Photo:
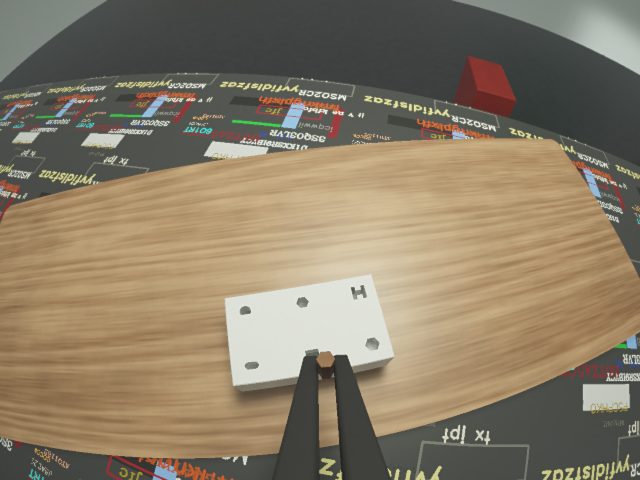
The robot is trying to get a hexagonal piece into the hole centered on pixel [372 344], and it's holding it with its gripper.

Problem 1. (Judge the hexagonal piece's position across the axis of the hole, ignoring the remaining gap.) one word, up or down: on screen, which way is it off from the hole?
down

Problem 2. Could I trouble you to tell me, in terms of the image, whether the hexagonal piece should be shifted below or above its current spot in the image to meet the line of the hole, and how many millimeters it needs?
Above, 19.8 mm

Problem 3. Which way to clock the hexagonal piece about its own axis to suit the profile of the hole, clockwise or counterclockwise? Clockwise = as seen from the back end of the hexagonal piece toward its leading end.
Counterclockwise

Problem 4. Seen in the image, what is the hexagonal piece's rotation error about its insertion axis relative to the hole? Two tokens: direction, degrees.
clockwise 8.9

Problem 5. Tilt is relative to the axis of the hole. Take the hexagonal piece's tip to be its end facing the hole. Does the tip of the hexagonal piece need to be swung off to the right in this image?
No.

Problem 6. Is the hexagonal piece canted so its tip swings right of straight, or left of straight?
Right
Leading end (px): (326,372)
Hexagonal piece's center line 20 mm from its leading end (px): (325,364)
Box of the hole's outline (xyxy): [365, 337, 379, 350]
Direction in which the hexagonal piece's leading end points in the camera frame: [0.02, 0.53, 0.85]
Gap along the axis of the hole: 22.9 mm
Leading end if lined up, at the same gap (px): (379,331)
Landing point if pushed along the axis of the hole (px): (324,380)
